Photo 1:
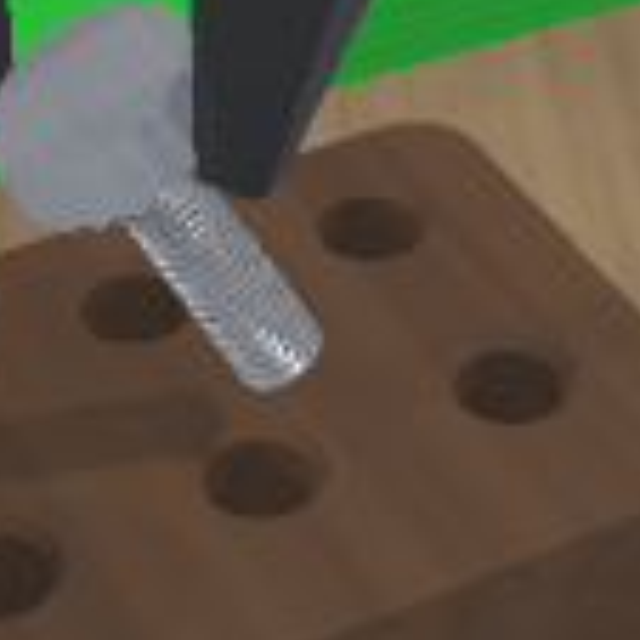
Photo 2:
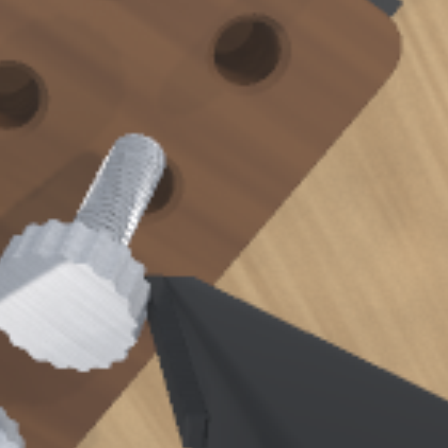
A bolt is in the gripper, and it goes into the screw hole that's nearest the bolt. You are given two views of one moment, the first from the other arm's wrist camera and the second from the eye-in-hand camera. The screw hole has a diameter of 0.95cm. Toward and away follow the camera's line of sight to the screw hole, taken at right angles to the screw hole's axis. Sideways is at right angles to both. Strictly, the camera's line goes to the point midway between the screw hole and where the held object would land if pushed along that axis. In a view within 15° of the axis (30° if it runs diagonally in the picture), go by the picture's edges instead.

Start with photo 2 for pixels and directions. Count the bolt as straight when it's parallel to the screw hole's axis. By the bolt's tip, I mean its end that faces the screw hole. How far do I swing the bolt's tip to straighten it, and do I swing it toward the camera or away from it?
8°, away from the camera
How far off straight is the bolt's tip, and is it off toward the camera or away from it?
8°, toward the camera
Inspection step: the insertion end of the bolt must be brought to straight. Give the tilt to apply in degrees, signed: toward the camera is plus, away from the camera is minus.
-8°
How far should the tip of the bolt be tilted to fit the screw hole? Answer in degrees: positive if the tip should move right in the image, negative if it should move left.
-27°
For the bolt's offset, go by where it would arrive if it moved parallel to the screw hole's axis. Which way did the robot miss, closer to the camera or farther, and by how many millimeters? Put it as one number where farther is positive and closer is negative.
-8 mm
